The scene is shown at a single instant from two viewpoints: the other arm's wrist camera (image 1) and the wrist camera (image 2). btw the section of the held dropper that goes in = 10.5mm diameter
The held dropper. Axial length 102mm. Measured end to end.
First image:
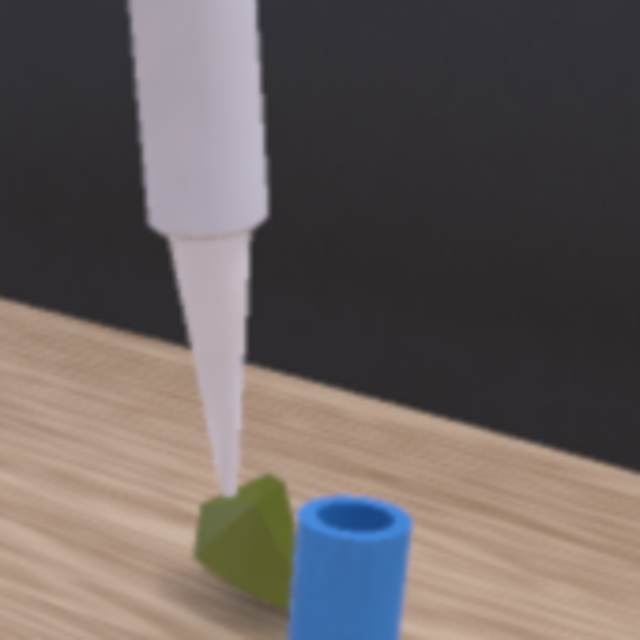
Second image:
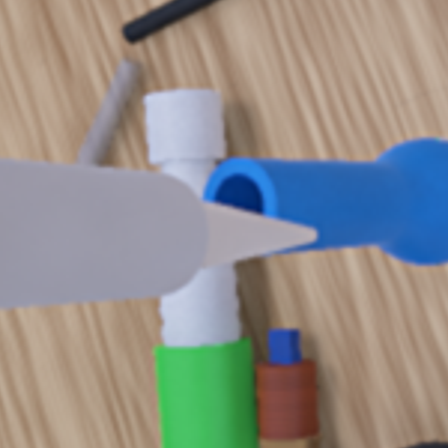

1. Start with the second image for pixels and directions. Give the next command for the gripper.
Tilt the held dropper's back end 2.1° toward the bottom of the picture and 10.0° to the far side, pivoting on its leading end. Move the held dropper 4.9 mm toward the top of the picture and 18.5 mm to the far side. Then slide it straight in.
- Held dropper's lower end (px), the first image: (229, 492)
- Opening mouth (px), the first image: (355, 517)
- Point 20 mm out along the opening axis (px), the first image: (367, 382)
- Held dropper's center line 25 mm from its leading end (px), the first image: (216, 324)
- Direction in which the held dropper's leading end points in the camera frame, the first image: [0.06, 0.86, 0.50]
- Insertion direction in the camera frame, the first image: [-0.07, 0.92, 0.39]
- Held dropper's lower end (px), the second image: (310, 235)
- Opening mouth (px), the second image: (238, 207)
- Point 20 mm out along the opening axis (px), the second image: (149, 210)
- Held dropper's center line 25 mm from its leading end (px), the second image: (222, 234)
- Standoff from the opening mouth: 5.0 mm
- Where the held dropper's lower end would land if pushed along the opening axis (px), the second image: (330, 234)
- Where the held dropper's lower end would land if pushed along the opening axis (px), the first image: (227, 526)
